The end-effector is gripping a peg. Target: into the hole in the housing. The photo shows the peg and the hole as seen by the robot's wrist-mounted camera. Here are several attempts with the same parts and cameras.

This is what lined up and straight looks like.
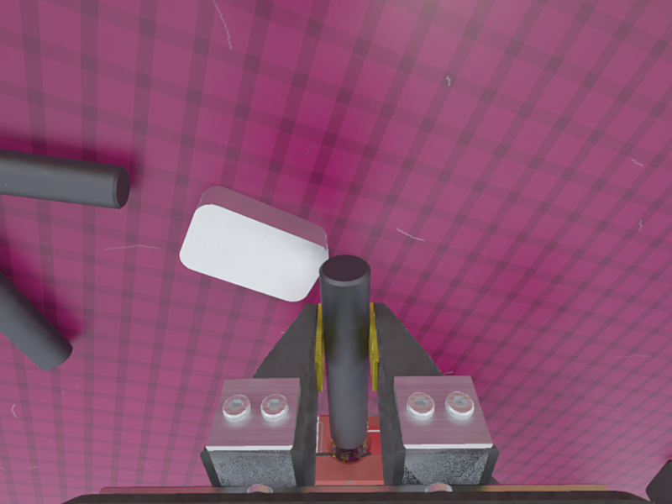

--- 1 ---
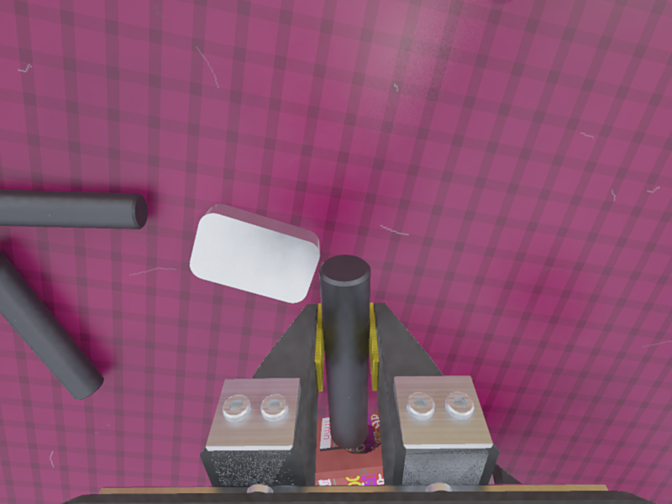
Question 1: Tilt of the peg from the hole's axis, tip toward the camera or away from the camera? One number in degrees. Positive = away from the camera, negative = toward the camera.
14
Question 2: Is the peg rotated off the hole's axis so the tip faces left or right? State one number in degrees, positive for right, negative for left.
-7
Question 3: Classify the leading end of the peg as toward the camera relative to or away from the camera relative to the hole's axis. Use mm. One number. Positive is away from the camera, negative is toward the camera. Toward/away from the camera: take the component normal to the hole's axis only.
-1.6
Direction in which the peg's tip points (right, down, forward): [0.03, 0.83, 0.56]

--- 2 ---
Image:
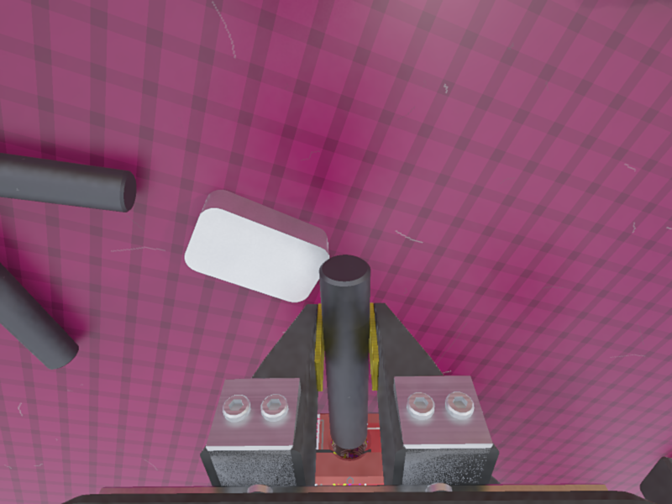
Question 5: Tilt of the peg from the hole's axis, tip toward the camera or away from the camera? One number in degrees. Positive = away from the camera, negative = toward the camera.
0
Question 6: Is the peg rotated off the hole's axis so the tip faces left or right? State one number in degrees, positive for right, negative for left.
0
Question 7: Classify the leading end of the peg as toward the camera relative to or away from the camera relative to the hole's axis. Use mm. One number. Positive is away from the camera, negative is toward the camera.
-3.0
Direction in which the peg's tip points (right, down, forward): [0.03, 0.83, 0.56]

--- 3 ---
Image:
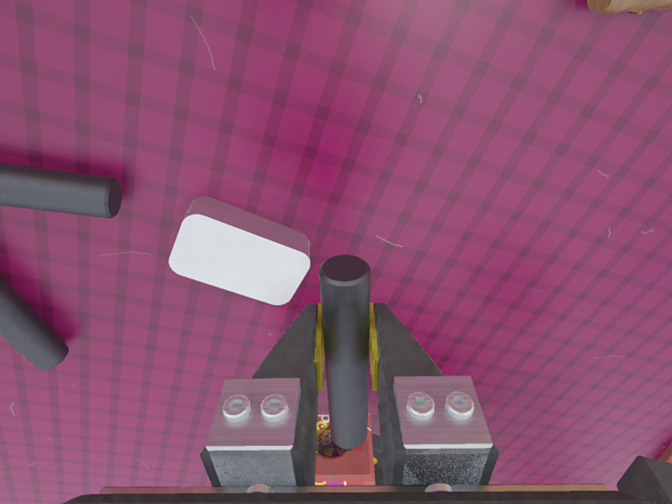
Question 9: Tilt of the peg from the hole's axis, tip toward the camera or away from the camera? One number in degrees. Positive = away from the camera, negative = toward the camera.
0
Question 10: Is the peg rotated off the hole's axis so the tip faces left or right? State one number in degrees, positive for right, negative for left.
0
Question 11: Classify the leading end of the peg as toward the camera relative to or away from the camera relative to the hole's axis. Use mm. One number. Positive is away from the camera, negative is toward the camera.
-6.0
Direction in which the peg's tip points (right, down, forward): [0.03, 0.83, 0.56]

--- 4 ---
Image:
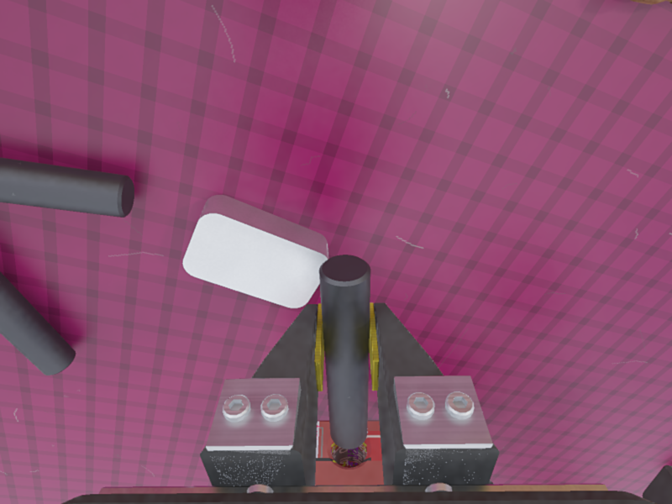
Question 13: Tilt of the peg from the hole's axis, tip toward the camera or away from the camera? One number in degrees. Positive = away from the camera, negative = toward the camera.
0
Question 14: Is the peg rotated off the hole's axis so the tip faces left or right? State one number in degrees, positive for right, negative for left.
0
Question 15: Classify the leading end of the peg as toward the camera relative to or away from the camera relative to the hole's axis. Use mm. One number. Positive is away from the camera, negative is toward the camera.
0.1
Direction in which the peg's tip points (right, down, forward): [0.03, 0.83, 0.56]

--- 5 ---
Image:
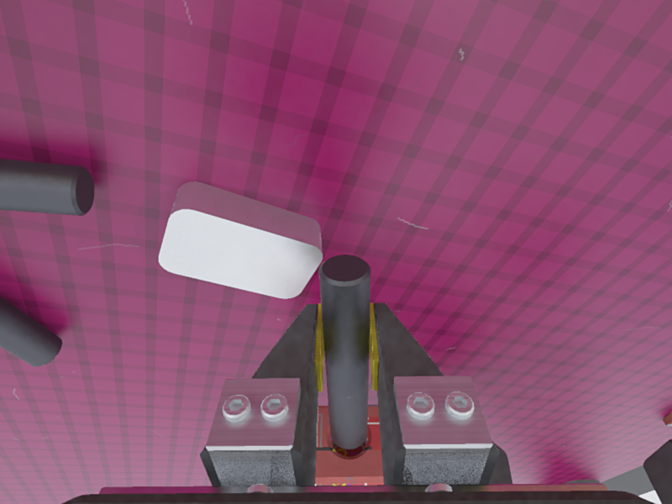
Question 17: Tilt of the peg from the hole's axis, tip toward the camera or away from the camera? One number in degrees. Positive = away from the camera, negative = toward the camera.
-10
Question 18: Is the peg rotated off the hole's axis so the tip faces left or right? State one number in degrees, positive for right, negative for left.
-2
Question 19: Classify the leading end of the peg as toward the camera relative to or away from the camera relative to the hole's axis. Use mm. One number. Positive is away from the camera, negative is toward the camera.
0.0
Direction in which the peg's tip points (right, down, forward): [0.03, 0.83, 0.56]

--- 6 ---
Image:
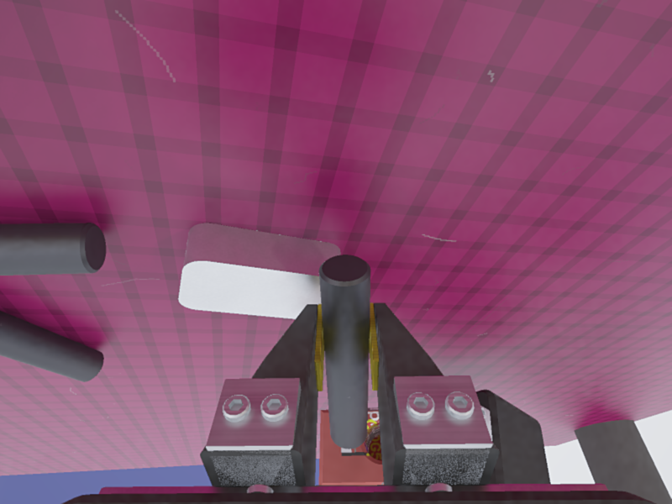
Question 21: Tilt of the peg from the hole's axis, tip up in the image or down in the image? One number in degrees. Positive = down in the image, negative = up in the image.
19
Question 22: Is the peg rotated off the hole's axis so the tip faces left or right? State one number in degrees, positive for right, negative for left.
-6
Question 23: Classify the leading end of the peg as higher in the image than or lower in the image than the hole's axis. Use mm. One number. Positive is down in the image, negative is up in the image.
-0.8
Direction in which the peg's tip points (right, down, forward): [0.03, 0.83, 0.56]

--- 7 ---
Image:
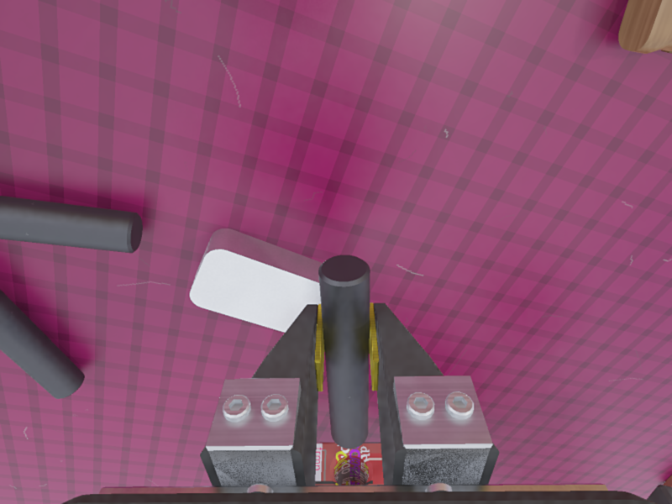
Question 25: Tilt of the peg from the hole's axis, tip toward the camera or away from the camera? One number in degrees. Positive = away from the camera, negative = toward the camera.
0
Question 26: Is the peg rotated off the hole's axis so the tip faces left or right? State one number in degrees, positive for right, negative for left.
0
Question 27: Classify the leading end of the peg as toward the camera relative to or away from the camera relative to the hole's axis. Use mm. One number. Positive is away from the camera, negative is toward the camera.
2.9
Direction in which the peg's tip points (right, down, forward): [0.04, 0.83, 0.56]
